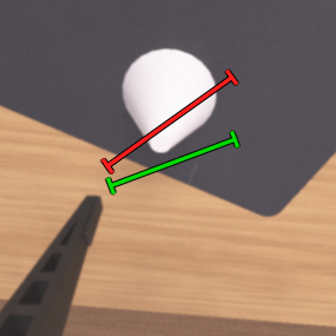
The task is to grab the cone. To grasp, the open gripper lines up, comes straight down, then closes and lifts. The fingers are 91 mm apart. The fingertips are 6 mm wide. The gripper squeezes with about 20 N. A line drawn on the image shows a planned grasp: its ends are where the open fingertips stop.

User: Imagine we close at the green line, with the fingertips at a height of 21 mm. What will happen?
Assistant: The fingers miss it, and close on air.
